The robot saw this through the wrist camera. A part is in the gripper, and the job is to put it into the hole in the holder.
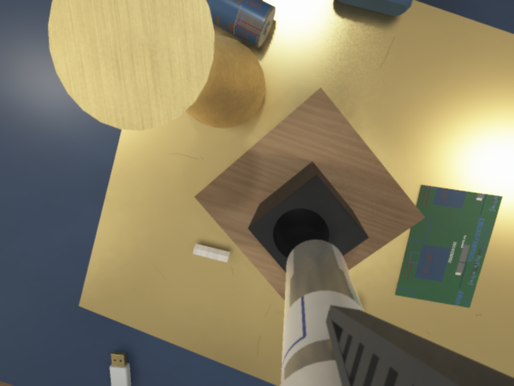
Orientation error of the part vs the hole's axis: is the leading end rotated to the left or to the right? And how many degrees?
1.2° left
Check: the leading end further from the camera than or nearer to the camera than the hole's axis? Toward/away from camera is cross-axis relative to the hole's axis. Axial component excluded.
further
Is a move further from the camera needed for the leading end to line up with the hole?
no
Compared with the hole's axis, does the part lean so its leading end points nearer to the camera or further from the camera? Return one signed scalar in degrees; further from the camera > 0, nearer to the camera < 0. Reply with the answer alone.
0.5
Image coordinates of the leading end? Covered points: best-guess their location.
(315, 266)
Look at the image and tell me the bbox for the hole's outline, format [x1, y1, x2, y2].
[273, 208, 329, 261]
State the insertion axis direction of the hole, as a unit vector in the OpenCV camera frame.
[0.12, -0.21, 0.97]
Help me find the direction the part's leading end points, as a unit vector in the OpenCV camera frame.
[0.10, -0.20, 0.97]
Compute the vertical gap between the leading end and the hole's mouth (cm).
2.2
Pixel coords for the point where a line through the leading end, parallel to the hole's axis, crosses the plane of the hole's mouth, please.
(313, 248)
